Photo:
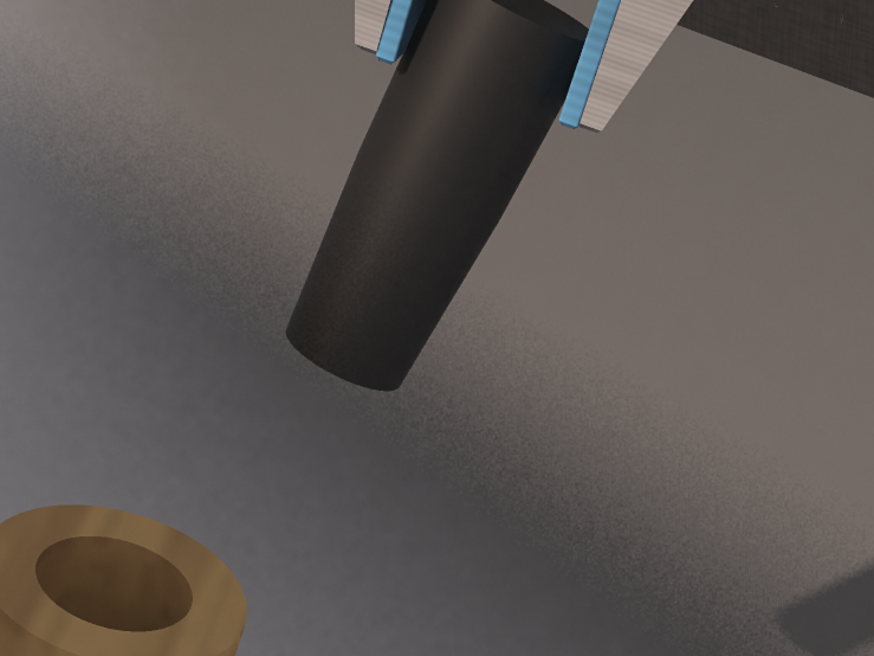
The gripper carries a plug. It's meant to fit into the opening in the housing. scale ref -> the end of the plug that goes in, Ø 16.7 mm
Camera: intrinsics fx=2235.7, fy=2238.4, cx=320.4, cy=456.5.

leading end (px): (343, 357)
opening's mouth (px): (114, 582)
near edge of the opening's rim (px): (99, 625)
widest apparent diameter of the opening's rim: 161 px
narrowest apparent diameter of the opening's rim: 89 px
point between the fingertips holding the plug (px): (491, 73)
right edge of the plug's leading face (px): (400, 383)
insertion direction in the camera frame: [-0.27, 0.83, 0.48]
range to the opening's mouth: 23.6 cm
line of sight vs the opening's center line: 57°
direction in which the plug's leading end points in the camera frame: [-0.42, 0.83, 0.35]
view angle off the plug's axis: 72°
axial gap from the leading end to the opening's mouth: 21.9 mm
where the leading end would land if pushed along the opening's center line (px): (290, 520)

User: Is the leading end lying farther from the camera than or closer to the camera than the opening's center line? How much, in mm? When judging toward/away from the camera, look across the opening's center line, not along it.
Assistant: 22.6 mm farther

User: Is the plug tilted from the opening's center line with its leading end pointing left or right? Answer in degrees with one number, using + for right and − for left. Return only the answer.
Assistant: -9

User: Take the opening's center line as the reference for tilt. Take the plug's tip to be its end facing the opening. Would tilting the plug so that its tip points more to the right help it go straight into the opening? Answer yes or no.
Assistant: yes

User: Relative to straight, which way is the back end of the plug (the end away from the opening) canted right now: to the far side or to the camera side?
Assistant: Far side

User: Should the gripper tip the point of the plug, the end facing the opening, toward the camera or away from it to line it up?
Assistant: Away from it
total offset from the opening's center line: 28.0 mm
